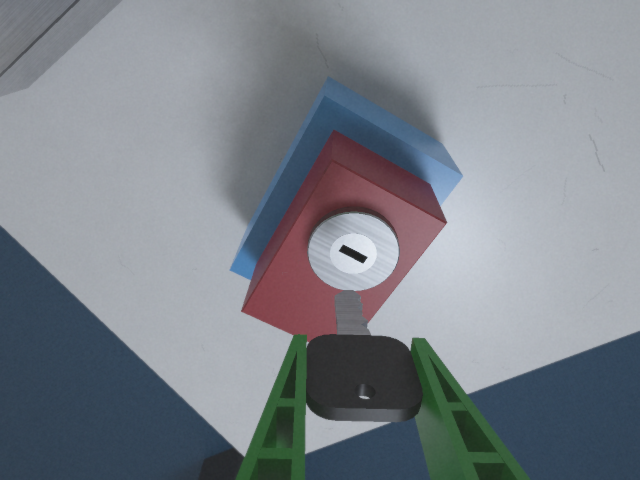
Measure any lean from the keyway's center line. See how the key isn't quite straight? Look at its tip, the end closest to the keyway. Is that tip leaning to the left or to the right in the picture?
Left

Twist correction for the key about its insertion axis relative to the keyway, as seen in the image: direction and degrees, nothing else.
clockwise 26°

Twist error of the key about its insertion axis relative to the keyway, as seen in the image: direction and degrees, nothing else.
counterclockwise 26°

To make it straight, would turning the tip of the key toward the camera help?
Yes

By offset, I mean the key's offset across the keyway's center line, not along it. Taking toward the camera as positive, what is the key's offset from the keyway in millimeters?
-2.3 mm

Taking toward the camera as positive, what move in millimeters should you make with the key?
2.3 mm

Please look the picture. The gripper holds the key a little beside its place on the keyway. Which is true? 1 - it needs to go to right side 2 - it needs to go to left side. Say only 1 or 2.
1
